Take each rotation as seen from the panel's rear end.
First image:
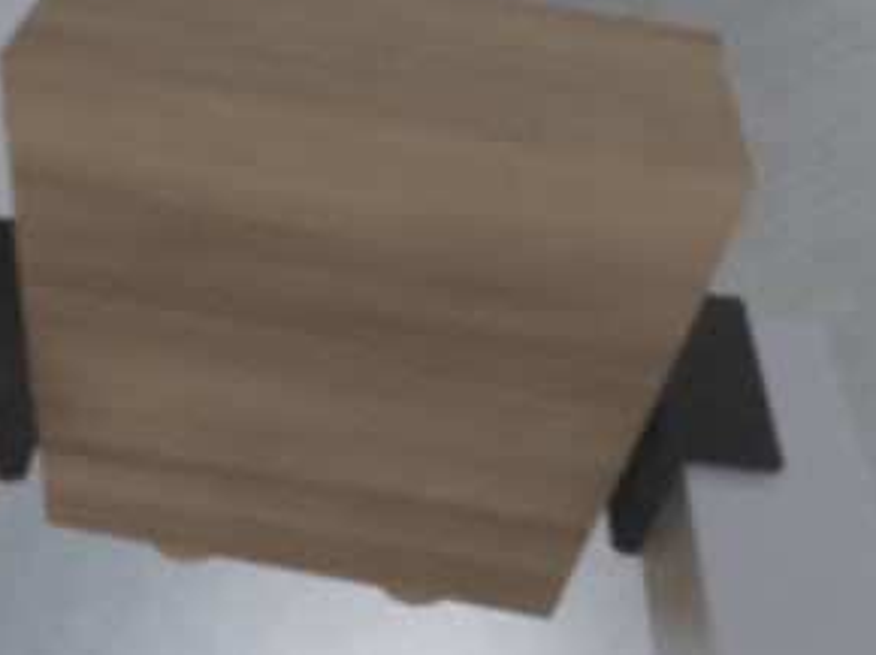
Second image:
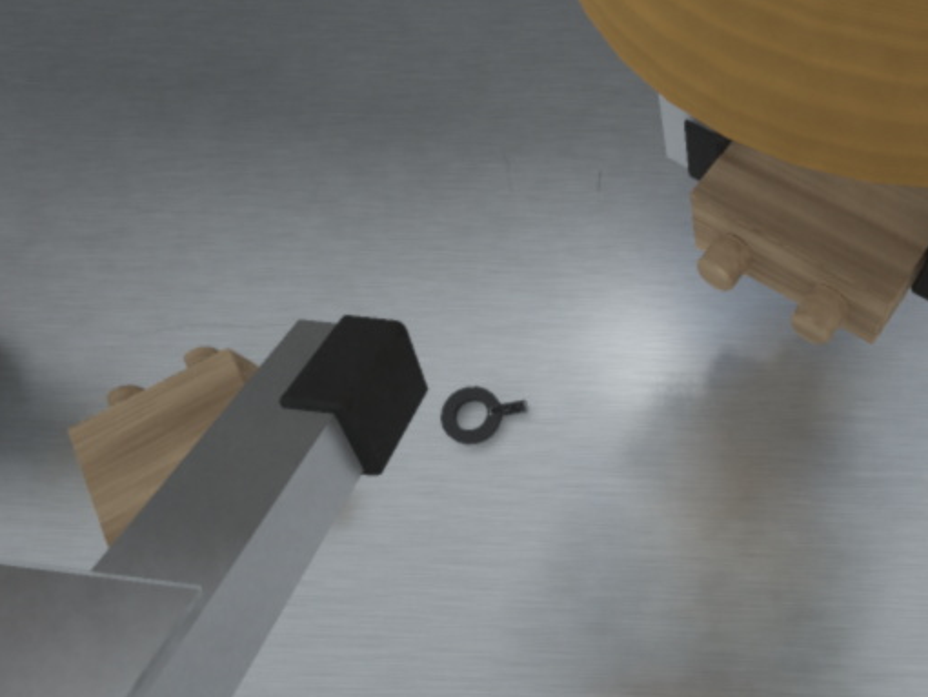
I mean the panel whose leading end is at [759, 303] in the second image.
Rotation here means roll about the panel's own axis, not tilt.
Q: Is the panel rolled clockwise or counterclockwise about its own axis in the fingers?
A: Clockwise
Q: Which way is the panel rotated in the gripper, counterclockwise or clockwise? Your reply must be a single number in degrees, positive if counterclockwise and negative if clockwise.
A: -3
